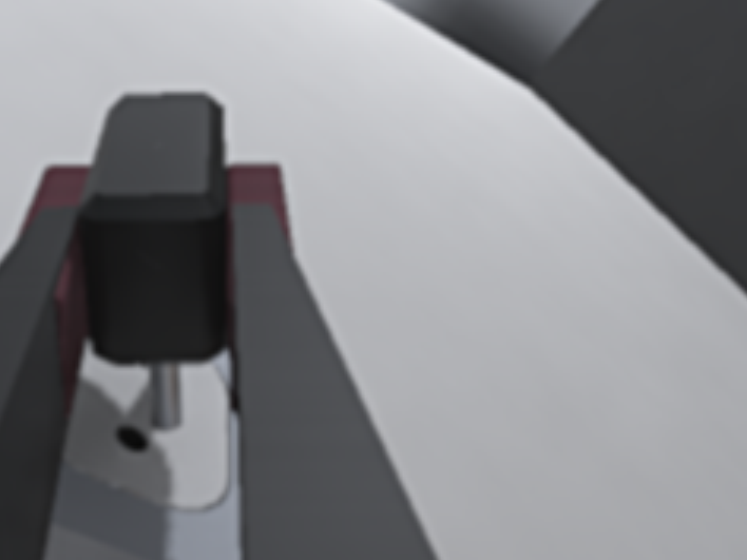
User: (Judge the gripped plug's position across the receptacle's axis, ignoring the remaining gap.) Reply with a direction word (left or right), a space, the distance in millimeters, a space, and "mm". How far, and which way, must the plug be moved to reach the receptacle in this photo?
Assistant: left 3.0 mm
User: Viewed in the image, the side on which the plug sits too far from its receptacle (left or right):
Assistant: Right
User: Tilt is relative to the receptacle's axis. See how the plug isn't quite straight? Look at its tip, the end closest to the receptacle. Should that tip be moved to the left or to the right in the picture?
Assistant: Left
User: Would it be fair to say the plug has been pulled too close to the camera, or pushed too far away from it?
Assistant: pushed
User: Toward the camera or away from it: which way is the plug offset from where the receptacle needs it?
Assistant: Away
